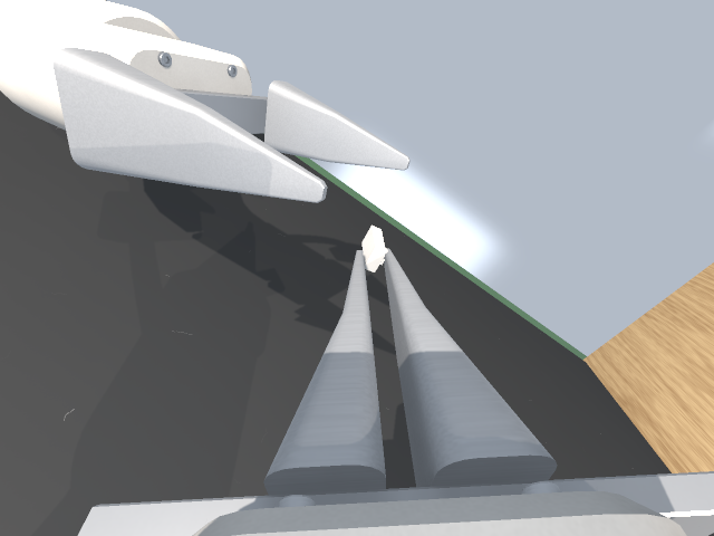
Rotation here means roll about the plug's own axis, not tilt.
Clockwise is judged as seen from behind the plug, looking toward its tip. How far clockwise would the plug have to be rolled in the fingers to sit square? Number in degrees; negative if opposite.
-27.6
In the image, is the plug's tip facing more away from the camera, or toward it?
away
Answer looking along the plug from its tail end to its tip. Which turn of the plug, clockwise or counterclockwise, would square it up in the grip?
counterclockwise
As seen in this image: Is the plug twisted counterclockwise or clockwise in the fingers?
clockwise
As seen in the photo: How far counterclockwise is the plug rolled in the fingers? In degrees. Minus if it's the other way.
-27.6
